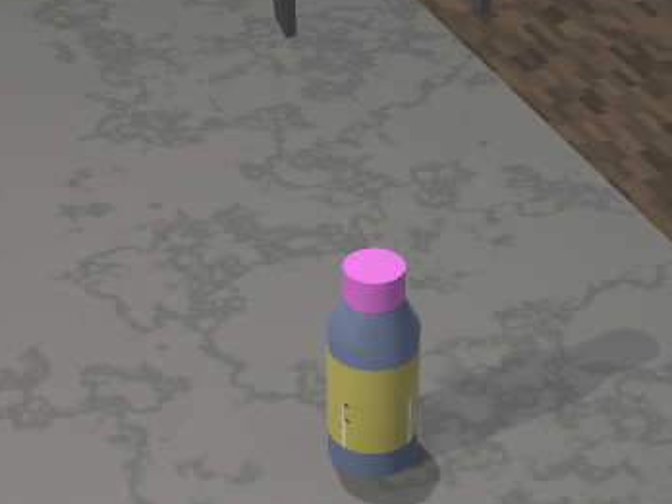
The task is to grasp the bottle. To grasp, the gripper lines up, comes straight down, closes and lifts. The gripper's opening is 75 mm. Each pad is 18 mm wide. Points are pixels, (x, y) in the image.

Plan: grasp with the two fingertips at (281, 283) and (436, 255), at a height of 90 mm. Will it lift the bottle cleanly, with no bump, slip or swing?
No.
